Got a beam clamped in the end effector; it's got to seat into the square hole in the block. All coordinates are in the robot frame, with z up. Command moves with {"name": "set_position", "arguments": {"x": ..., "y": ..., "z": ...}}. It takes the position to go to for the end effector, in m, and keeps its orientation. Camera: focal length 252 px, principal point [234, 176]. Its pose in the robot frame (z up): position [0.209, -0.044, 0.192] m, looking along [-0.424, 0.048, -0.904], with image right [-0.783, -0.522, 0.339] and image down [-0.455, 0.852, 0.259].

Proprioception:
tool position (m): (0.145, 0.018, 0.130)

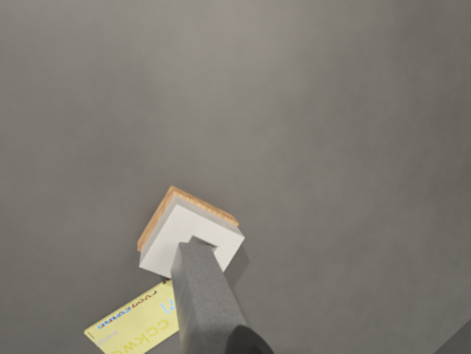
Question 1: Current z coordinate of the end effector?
0.130
